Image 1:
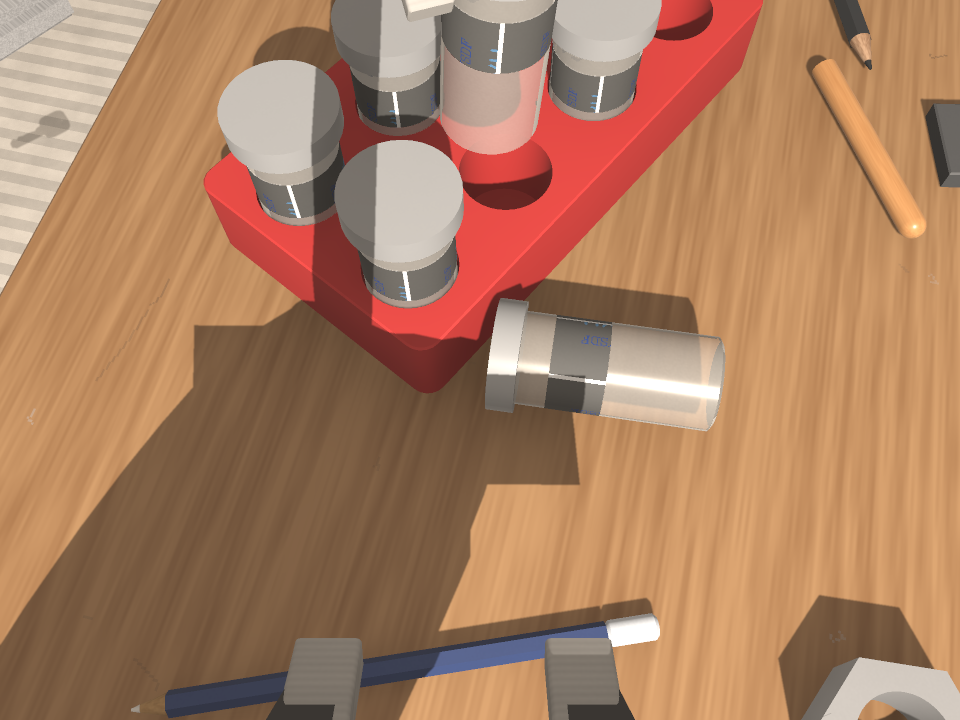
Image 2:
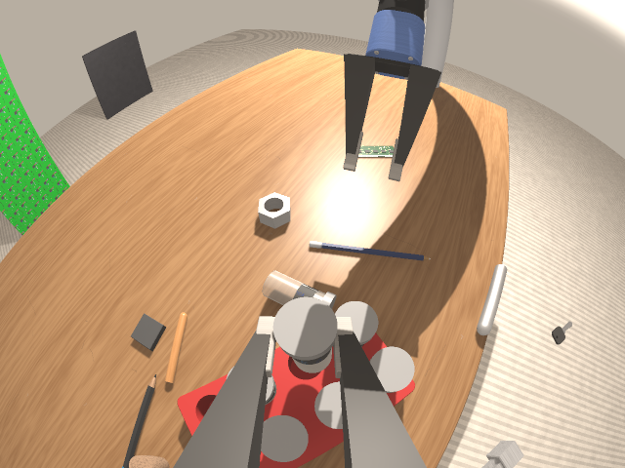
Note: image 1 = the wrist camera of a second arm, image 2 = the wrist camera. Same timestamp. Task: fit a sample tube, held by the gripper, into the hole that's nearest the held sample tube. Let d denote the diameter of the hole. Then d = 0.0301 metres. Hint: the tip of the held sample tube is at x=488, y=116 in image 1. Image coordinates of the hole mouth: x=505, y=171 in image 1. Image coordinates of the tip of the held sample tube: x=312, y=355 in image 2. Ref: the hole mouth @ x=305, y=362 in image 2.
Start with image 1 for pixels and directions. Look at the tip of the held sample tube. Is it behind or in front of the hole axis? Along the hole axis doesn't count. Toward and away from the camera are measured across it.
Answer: In front

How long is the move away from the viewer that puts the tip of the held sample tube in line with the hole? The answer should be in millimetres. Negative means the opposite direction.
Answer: 2.5

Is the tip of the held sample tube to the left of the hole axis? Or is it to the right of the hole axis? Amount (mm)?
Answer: 5.2 mm left

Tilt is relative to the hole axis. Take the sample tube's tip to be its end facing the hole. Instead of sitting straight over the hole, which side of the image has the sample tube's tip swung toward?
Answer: Left

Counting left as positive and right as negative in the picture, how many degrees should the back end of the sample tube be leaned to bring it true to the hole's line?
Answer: 3.6°
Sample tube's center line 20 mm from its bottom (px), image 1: x=493, y=67
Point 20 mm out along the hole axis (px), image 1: x=506, y=129
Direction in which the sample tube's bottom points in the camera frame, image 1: [-0.05, 0.44, 0.90]
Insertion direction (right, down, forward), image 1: [0.01, 0.44, 0.90]
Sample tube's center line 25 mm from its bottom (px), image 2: x=310, y=346
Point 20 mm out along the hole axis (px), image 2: x=305, y=358
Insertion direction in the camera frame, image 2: [0.00, 0.60, 0.80]
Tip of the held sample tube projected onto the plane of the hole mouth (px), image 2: x=312, y=362
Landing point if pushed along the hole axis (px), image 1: x=489, y=177

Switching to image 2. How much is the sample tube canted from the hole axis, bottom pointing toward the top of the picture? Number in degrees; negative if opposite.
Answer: -1.2

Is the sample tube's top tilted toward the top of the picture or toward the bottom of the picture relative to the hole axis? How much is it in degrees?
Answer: 1.2° up
